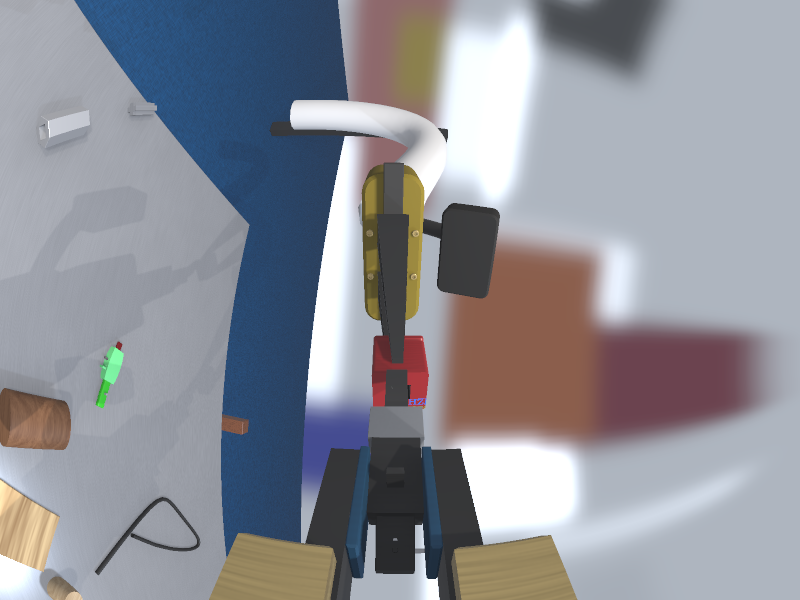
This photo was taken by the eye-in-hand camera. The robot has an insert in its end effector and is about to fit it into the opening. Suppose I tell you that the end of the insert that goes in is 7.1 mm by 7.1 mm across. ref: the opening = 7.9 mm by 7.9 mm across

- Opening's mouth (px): (399, 392)
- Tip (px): (396, 376)
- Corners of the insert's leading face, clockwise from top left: (386, 369), (407, 369), (406, 383), (386, 383)
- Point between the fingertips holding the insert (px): (395, 465)
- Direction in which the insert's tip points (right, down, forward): [0.00, -0.49, 0.87]
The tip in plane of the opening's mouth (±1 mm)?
No
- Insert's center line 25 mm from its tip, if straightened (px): (399, 434)
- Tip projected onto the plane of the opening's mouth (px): (396, 370)
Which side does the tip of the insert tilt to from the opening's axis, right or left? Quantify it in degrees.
2° right
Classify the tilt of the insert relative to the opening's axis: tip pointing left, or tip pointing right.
Right
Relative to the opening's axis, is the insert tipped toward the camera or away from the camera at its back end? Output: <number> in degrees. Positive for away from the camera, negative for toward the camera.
-1
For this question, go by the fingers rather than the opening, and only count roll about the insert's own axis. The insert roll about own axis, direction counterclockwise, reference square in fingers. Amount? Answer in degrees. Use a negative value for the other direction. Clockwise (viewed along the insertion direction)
0
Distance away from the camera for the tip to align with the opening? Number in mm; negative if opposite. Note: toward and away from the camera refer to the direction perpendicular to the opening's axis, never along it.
11.2
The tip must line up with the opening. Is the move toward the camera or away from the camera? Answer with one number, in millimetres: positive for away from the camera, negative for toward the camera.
11.2
